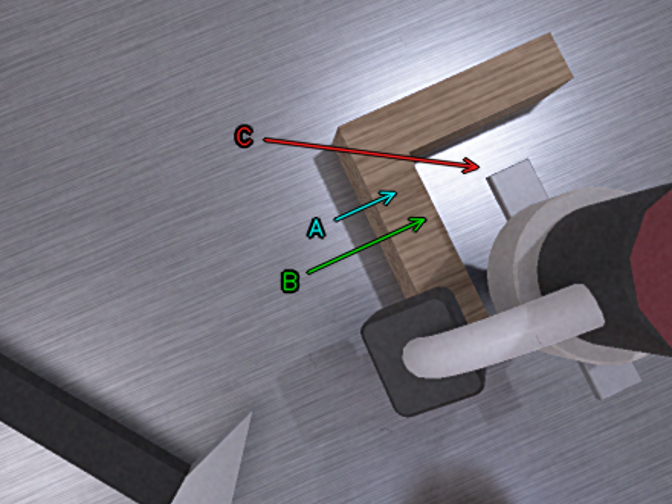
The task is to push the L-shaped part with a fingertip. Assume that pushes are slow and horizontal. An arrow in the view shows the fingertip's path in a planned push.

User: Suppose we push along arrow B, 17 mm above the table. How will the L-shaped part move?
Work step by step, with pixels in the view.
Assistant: The push goes from (308, 272) to (423, 219).
In the view, it goes mostly right.
The center of mass is at (434, 171).
The push's line passes below the center of mass.
Pushing right, below the center of mass, turns it counterclockwise.
Answer: It slides, and turns counterclockwise by about 5° (seen from above).
